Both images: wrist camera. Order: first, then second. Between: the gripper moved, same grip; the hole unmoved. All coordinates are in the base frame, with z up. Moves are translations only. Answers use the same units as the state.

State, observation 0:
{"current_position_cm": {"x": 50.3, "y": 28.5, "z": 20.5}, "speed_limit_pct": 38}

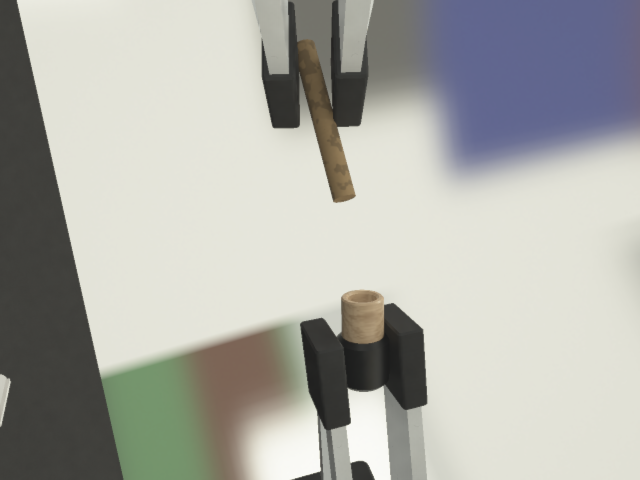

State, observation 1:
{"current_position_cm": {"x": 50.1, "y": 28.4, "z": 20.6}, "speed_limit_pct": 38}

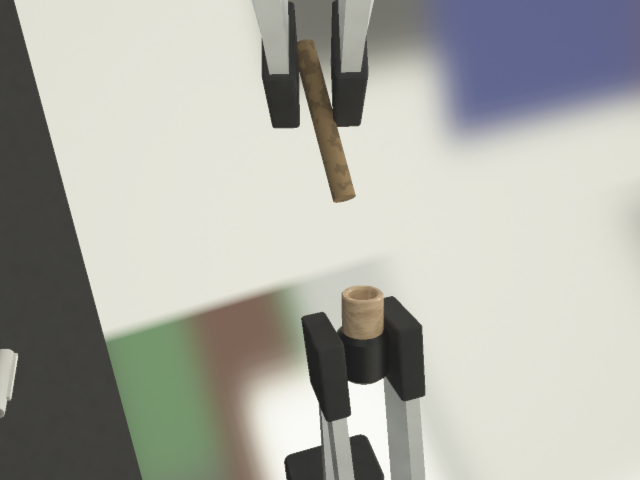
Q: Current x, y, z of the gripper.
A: {"x": 50.1, "y": 28.4, "z": 20.6}
